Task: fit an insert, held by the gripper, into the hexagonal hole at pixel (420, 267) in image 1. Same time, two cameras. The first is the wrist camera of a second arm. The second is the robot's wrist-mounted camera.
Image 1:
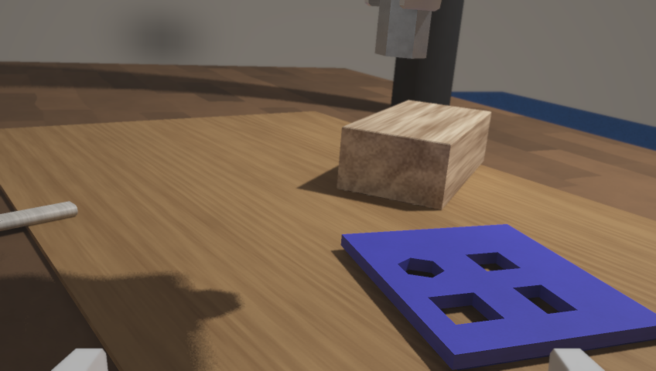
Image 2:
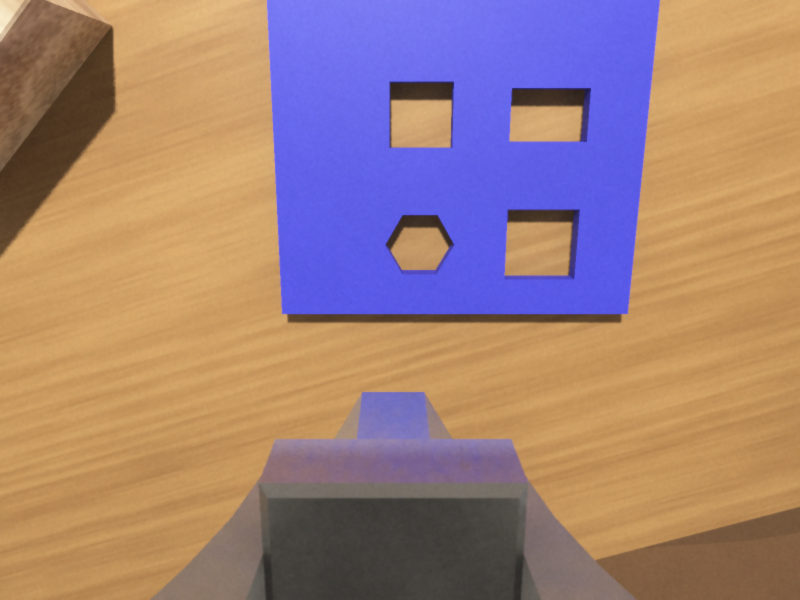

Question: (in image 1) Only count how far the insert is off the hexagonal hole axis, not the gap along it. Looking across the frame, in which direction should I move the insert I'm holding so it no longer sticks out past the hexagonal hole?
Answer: To the right.
